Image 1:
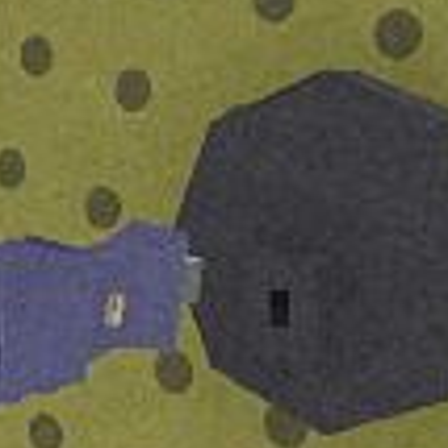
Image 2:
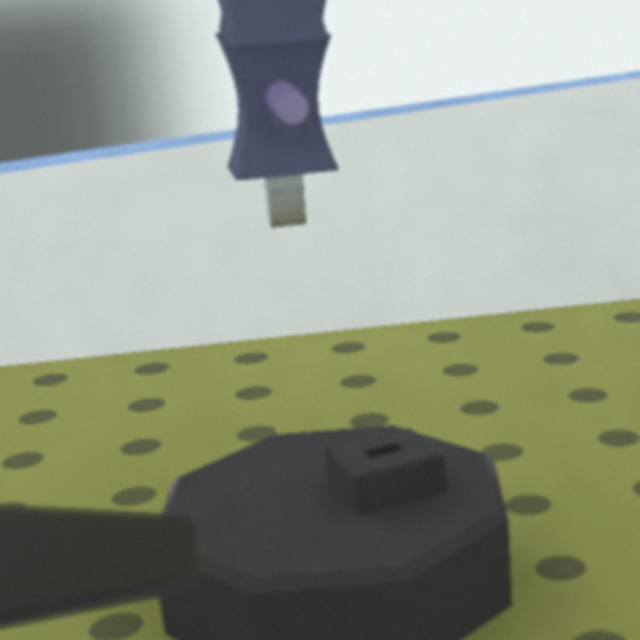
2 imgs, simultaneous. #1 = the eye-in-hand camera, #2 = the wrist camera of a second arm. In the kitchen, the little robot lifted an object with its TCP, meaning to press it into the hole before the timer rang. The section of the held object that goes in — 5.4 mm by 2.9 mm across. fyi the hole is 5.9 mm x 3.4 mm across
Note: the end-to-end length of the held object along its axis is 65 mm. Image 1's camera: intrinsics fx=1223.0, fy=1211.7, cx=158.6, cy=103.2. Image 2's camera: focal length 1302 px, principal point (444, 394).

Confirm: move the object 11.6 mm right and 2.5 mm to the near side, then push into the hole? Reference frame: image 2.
No. Tilt the object's rear end 4° to the far side, pivoting on its leading end. Turn it 9° counterclockwise, as seen from its rear end. Then make that move, and guide it straight in.
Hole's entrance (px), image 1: (279, 308)
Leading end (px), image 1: (191, 277)
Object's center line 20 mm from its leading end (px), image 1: (91, 299)
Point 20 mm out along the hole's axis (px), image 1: (215, 329)
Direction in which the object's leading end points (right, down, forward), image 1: [0.59, -0.01, 0.81]
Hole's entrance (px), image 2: (383, 450)
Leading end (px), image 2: (287, 223)
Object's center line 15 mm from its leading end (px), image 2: (279, 124)
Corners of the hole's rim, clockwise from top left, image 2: (362, 450), (396, 442), (405, 449), (370, 458)
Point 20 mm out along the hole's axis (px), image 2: (374, 331)
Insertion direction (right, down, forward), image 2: [0.06, 0.93, 0.37]
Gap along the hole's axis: 37.2 mm
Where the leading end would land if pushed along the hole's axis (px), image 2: (310, 451)
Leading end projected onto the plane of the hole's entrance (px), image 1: (315, 247)
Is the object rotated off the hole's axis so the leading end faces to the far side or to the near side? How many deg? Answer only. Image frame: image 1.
4° to the near side
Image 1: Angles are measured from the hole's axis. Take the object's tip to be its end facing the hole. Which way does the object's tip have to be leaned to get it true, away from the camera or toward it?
Away
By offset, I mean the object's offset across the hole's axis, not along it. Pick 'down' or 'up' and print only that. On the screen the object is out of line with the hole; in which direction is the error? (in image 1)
up
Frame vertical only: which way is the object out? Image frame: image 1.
Toward the top
